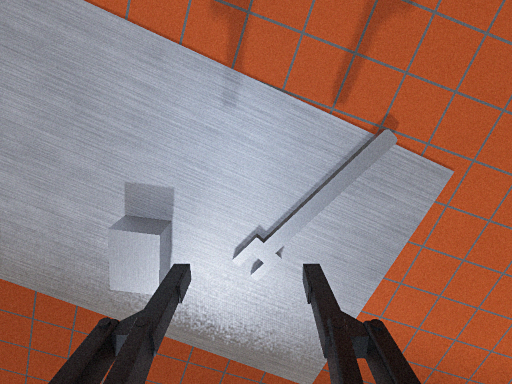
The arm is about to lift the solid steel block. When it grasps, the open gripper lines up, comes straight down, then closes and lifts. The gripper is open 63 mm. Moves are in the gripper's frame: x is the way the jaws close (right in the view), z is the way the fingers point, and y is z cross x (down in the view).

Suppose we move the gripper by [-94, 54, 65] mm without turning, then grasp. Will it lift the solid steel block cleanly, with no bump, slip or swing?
Yes.

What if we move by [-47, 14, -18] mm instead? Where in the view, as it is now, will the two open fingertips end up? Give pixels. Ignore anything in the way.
[94, 314] and [214, 315]

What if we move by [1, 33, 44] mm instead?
[210, 276] and [294, 276]

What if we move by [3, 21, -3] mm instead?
[198, 305] and [307, 306]

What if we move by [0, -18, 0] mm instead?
[188, 242] and [303, 242]

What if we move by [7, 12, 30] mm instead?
[213, 261] and [305, 261]

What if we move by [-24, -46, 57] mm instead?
[172, 170] and [259, 169]
